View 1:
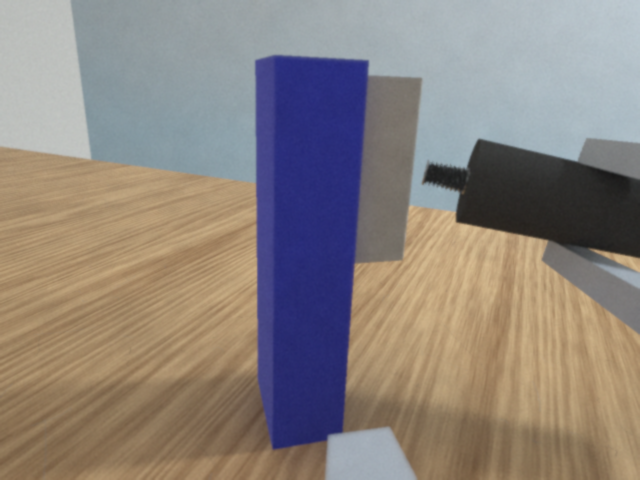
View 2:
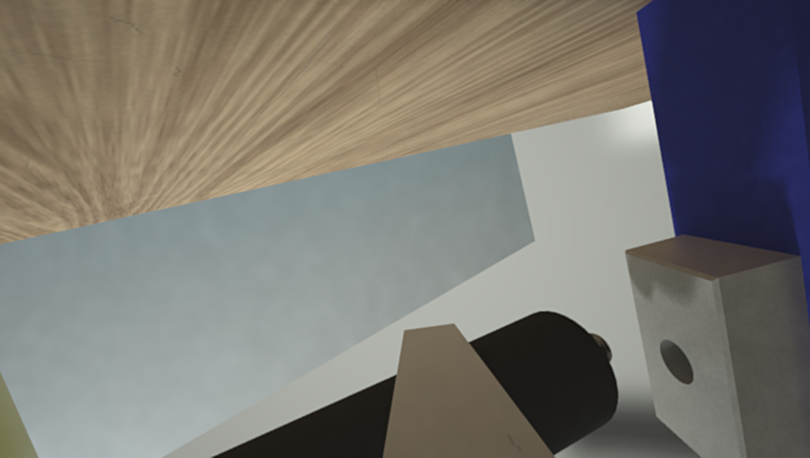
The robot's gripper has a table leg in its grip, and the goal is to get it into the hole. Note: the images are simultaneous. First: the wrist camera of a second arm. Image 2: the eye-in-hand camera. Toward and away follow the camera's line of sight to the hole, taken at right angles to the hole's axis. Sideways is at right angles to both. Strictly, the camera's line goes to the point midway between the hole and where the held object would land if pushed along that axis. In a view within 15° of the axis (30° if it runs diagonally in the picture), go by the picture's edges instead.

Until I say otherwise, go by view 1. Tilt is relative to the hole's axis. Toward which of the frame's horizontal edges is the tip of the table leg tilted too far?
Toward the top edge
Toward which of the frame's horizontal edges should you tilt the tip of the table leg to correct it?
Toward the bottom edge
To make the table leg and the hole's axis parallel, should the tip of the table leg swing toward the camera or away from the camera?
toward
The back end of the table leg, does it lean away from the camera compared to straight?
No
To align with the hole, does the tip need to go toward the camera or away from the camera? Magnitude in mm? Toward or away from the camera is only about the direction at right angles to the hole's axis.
6.6 mm toward
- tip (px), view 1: (424, 172)
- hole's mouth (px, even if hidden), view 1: (391, 163)
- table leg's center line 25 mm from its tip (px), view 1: (511, 190)
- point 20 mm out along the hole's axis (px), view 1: (456, 163)
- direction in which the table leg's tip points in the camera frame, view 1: [-0.96, -0.24, 0.17]
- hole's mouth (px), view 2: (675, 361)
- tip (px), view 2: (596, 349)
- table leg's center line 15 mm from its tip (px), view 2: (553, 371)
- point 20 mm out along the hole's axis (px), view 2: (585, 384)
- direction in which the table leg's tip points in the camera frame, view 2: [0.87, -0.16, 0.47]
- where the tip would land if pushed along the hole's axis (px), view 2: (653, 334)
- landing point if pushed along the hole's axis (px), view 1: (381, 172)
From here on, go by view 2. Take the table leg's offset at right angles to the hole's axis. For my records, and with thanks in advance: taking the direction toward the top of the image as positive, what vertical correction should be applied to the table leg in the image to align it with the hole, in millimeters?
-6.4 mm
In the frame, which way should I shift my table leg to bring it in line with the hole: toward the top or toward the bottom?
bottom
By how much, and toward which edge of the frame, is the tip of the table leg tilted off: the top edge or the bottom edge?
9.0° toward the top edge
